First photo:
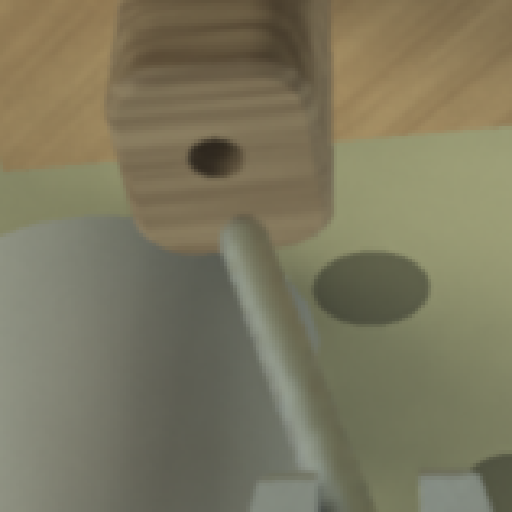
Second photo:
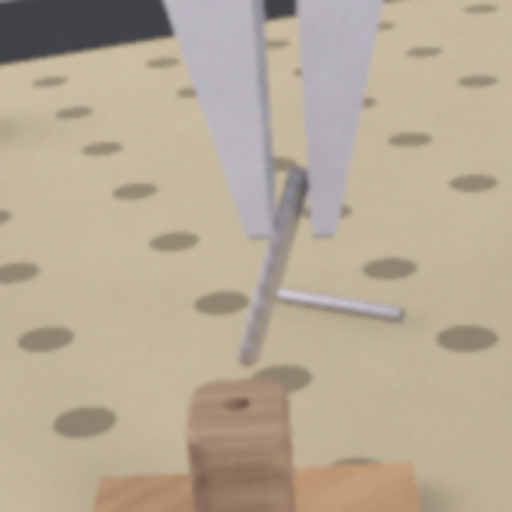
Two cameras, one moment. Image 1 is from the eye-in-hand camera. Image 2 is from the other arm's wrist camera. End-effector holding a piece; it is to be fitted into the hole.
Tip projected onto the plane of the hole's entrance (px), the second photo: (248, 402)
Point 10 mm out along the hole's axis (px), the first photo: (210, 249)
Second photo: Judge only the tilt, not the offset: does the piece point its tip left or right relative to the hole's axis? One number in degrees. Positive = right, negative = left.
-18
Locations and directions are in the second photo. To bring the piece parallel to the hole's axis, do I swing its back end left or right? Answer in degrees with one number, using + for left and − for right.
18
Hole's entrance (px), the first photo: (216, 158)
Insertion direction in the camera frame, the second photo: [0.09, 0.88, 0.47]
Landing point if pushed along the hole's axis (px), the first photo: (240, 152)
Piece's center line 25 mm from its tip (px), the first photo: (333, 477)
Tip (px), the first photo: (237, 222)
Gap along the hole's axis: 7.8 mm
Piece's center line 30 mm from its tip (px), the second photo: (287, 219)
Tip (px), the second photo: (245, 364)
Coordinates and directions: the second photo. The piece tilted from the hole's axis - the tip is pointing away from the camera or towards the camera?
Away
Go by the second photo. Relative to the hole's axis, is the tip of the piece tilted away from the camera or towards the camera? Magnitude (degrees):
Away, 3°
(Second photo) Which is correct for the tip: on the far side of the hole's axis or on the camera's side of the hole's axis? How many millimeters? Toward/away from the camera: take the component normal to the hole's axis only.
Far side, 0.4 mm
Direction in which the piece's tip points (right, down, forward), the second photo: [-0.22, 0.84, 0.50]
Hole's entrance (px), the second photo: (236, 404)
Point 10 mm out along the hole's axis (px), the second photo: (232, 356)
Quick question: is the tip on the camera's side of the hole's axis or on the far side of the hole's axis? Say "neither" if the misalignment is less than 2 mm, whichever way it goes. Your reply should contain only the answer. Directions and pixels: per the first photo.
neither
